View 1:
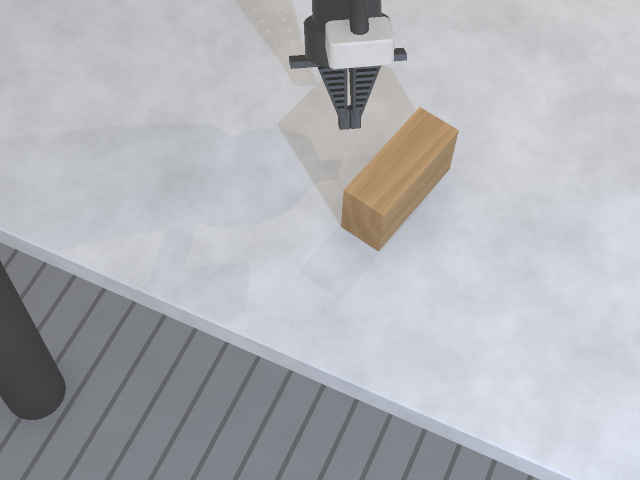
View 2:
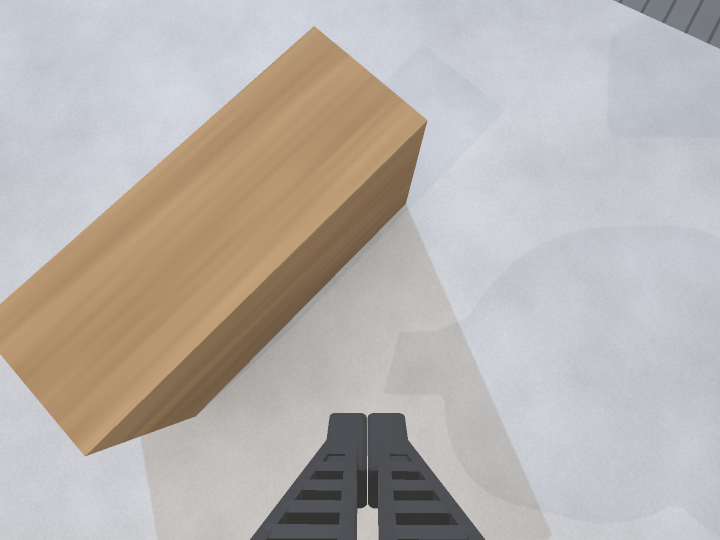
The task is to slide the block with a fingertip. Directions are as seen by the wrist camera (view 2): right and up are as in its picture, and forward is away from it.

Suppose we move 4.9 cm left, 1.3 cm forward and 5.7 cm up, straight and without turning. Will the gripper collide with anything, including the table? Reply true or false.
true

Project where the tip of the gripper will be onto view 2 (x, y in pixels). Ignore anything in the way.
(189, 207)

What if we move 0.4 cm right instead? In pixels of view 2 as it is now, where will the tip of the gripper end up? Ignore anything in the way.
(383, 430)

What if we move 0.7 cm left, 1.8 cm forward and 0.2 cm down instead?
(341, 414)
